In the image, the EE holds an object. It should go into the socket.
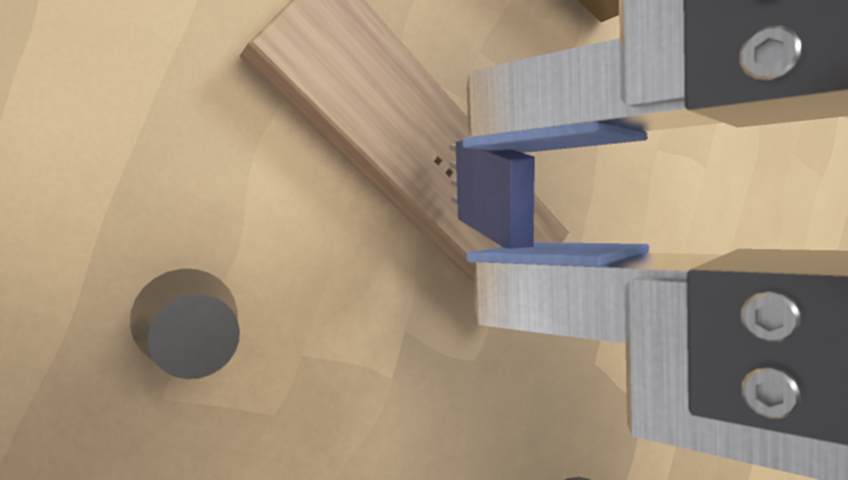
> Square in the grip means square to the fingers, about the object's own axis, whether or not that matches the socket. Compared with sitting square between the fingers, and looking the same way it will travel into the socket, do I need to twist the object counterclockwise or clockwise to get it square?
clockwise
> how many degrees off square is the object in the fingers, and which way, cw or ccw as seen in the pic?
7° ccw
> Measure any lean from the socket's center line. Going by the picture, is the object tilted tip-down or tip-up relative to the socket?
tip-up
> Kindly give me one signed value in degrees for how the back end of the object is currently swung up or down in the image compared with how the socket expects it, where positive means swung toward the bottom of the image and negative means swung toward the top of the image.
+14°
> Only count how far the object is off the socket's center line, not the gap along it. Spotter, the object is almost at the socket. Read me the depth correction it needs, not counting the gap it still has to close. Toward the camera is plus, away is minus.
-2 mm
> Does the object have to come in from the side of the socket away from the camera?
No
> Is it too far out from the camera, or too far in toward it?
Too far in toward the camera, 2 mm.
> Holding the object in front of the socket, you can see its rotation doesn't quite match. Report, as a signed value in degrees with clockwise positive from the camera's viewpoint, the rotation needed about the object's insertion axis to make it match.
-39 degrees
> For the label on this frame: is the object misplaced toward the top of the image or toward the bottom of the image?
Top
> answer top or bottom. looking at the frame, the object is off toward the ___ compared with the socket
top
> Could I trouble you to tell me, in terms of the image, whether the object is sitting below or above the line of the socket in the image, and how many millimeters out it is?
Above, 1 mm
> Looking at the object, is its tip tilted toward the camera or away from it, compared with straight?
away
